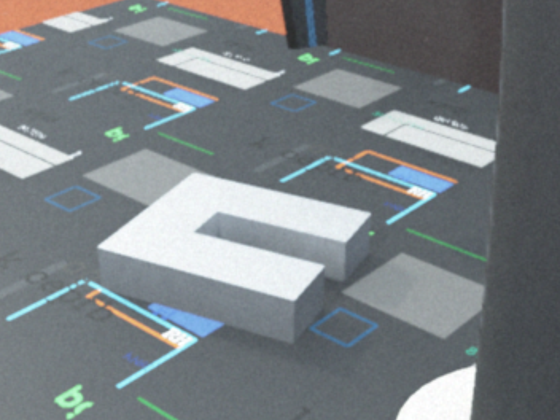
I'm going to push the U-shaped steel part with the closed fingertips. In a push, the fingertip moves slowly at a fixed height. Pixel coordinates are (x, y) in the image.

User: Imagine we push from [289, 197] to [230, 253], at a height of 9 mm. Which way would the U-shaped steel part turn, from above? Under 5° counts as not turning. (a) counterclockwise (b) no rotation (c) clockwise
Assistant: b
